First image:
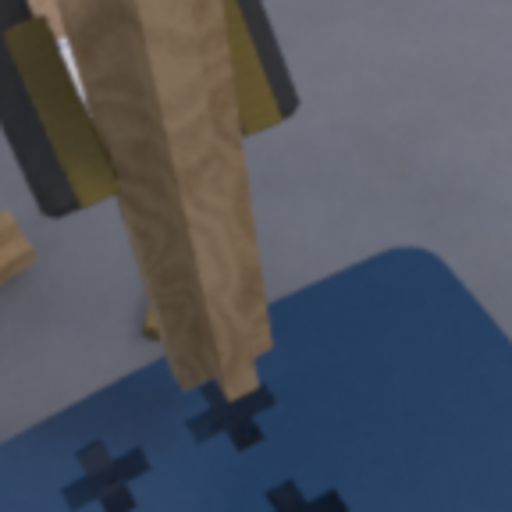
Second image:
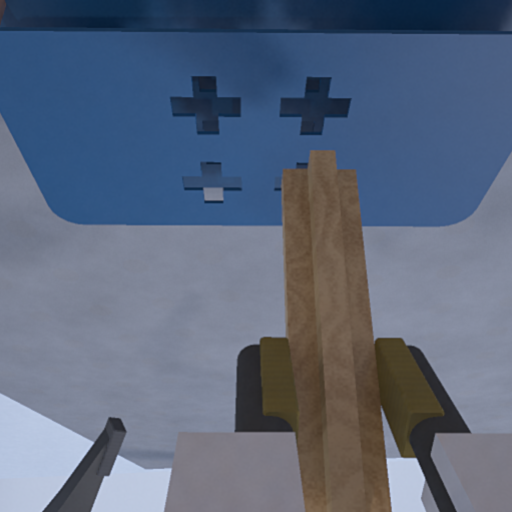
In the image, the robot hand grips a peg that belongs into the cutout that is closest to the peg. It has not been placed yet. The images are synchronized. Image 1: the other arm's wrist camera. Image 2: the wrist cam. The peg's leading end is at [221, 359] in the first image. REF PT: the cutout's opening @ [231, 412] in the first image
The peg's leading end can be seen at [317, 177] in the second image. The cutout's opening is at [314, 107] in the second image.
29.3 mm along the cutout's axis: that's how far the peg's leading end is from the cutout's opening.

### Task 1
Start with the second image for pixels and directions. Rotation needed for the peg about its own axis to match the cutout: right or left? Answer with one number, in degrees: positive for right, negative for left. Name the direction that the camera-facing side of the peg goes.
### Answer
0

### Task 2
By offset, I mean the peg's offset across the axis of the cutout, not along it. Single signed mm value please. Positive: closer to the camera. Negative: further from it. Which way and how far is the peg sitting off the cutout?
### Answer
-2.8

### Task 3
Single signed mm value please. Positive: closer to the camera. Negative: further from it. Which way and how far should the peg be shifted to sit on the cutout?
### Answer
2.8
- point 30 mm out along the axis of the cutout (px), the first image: [215, 349]
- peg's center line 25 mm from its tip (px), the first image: [206, 296]
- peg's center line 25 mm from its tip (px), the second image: [321, 238]
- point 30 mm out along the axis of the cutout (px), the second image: [319, 173]
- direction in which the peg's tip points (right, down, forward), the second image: [0.00, -0.91, 0.41]
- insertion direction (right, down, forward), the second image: [0.00, -0.91, 0.41]
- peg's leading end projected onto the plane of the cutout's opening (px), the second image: [313, 114]
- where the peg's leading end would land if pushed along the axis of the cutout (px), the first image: [235, 419]
